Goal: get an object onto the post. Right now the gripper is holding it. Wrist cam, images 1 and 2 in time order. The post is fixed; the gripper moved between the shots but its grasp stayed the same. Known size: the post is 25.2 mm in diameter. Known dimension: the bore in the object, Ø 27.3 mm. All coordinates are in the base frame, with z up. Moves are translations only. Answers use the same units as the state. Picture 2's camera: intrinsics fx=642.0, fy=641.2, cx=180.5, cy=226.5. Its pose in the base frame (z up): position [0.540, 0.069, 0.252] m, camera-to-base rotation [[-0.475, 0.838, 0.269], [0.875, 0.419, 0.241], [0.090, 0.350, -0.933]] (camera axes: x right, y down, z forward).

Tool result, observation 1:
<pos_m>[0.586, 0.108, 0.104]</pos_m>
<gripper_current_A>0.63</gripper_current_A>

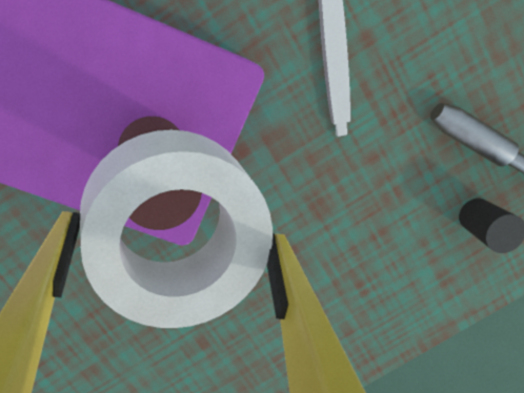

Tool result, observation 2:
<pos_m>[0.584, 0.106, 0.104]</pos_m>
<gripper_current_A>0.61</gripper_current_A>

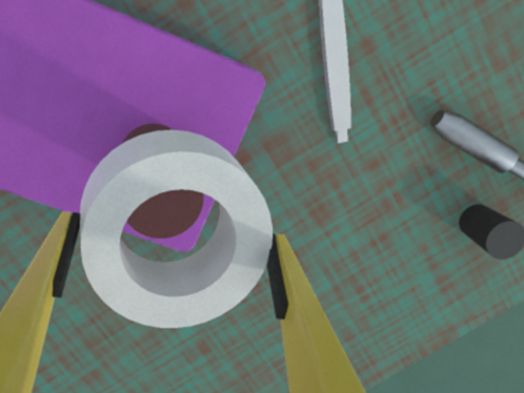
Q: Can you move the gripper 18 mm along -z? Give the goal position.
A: [0.584, 0.106, 0.086]
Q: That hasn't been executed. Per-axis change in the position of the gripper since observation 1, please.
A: [-0.002, -0.002, 0.000]
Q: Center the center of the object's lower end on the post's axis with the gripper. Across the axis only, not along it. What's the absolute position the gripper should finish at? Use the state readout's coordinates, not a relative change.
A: [0.588, 0.108, 0.104]
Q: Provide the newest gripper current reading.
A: 0.61 A
